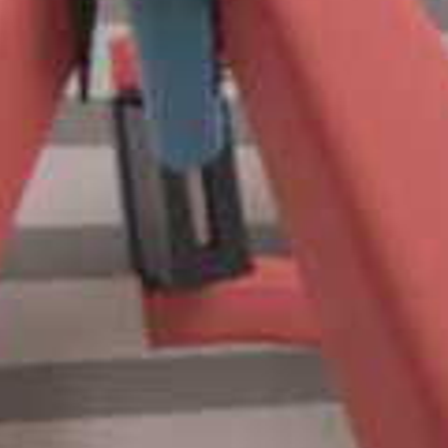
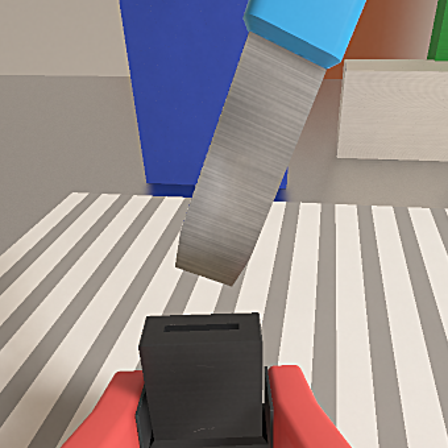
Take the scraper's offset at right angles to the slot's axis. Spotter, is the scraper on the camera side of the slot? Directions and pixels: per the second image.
No
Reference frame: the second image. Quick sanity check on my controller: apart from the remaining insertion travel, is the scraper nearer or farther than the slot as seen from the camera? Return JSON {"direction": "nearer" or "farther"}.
{"direction": "farther"}
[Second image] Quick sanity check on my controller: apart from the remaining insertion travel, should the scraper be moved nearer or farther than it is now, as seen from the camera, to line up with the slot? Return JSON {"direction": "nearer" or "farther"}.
{"direction": "nearer"}
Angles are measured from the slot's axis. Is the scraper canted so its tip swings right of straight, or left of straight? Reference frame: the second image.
Left
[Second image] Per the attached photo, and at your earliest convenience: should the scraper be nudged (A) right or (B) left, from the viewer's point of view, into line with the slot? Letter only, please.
B
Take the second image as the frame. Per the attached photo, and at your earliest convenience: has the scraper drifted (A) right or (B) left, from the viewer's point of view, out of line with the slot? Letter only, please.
A
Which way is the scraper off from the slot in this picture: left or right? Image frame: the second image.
right
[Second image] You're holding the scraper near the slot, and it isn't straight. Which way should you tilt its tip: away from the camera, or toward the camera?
away
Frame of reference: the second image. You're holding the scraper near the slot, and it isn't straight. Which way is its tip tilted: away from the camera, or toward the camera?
toward
